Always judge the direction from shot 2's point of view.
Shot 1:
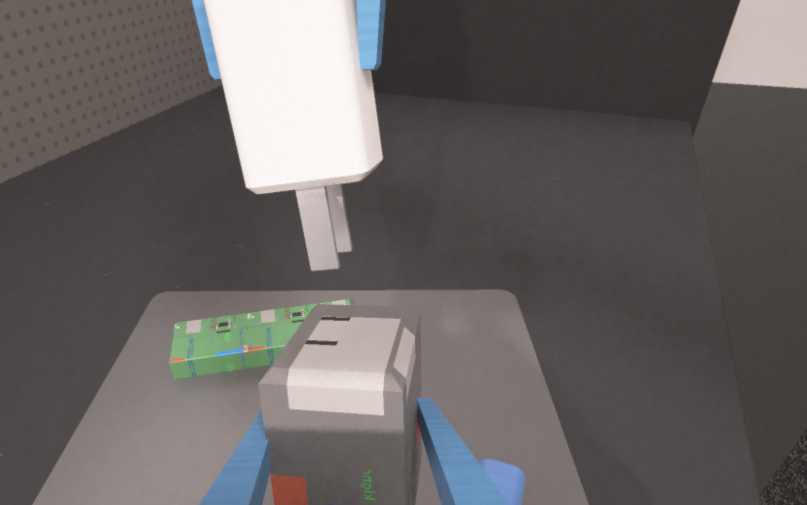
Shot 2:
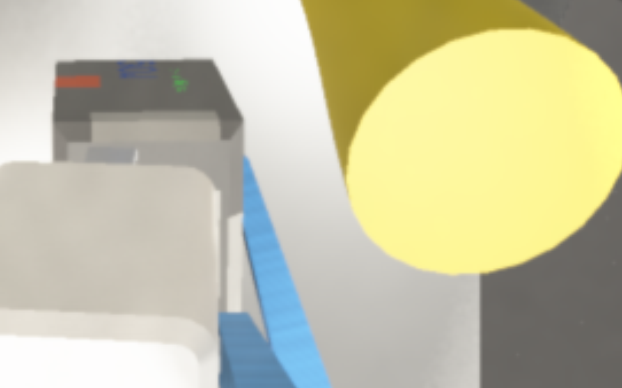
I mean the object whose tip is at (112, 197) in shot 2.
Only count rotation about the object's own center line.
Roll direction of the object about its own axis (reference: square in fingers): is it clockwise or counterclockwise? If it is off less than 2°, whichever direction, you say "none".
none
